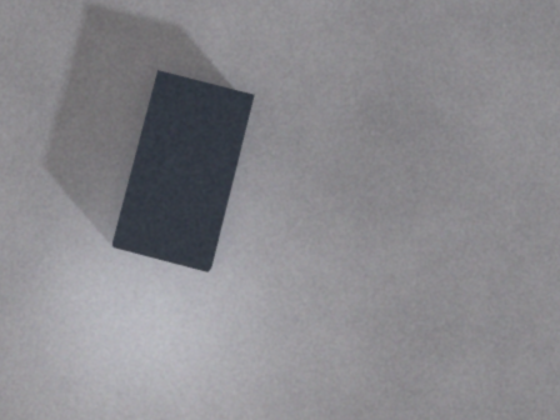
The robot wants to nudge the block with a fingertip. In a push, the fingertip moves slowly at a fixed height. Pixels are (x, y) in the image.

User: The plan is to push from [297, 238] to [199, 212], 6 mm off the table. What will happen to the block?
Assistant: It slides, and turns clockwise by about 30° (seen from above).
